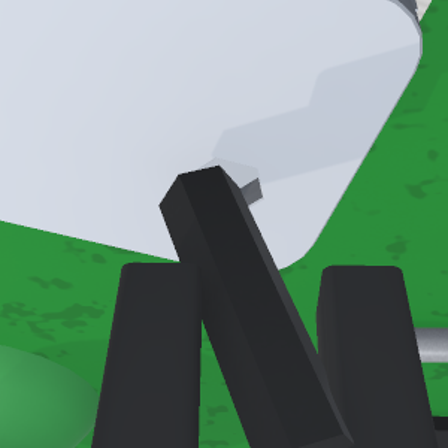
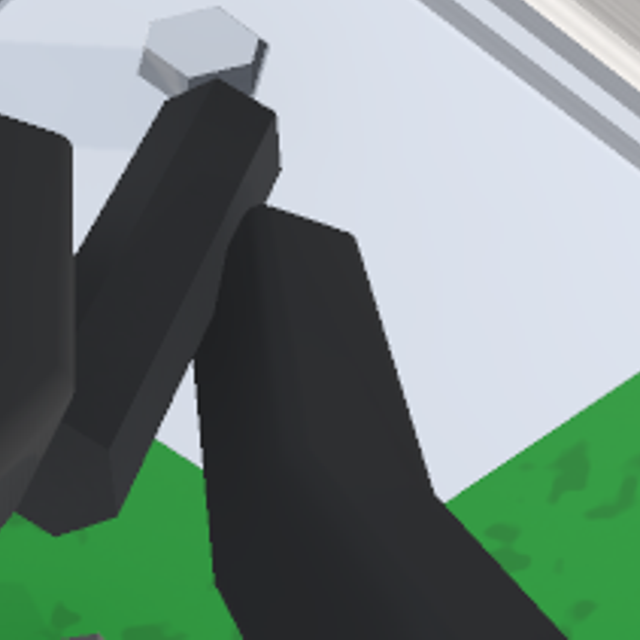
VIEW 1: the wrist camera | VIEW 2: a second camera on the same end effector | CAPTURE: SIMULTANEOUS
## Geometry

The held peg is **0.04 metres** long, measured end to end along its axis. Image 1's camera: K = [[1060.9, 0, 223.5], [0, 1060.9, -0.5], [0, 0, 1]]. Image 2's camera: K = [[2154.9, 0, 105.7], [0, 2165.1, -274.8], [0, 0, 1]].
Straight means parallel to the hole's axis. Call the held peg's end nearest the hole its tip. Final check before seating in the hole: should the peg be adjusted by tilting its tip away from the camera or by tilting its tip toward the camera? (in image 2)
It should be adjusted by tilting its tip 6° toward the camera.

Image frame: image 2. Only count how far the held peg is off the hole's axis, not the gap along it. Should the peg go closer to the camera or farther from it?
Closer

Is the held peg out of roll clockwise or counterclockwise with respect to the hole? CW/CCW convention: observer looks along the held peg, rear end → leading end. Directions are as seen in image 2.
Counterclockwise

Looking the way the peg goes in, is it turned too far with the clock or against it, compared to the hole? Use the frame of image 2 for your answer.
Against it

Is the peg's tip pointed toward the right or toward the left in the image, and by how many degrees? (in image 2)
Toward the right, 17°

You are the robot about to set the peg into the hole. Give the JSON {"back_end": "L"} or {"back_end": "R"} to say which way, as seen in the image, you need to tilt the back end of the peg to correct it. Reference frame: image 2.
{"back_end": "R"}
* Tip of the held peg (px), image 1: x=199, y=196
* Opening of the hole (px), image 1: x=224, y=188
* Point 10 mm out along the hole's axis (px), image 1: x=224, y=245
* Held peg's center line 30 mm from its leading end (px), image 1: x=279, y=385
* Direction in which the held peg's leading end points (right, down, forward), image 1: [-0.31, -0.54, 0.78]
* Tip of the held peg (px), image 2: x=223, y=135
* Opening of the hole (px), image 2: x=201, y=61
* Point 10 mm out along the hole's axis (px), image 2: x=200, y=142
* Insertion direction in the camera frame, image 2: [0.05, -0.51, 0.86]
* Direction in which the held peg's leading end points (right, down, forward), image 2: [0.34, -0.39, 0.86]
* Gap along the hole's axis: 4.4 mm
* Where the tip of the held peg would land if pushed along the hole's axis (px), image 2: x=223, y=99
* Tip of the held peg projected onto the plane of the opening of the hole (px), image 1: x=199, y=172

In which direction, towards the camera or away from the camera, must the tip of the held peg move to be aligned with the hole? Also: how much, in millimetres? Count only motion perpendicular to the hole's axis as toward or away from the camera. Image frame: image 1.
Away, 3.1 mm

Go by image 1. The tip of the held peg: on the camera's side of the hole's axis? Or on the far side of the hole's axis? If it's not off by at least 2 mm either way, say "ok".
Camera's side

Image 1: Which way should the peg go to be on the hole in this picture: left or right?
right
